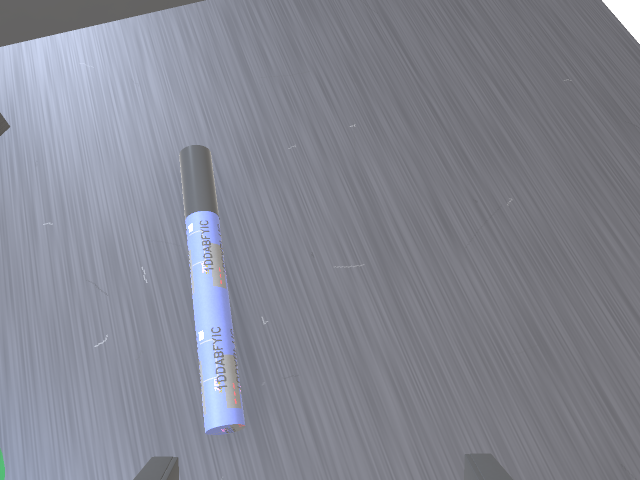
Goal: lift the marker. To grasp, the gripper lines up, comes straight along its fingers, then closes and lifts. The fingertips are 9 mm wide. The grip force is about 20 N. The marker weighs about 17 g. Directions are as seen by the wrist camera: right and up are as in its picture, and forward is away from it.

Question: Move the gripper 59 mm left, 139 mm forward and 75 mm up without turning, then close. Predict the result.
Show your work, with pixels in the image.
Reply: Open fingertips: (128, 205) and (273, 204)
Their height above the table: 9 mm
Way in: clear.
The fingers overlap it by 11 mm from their tips.
Width at the pads: 16 mm
Once gripped, the pads press on it about 15° from head-on.
Weight: about 17 g
Center of mass: (208, 274)
The pads can hold that.
Answer: It's held firmly, and lifts cleanly.
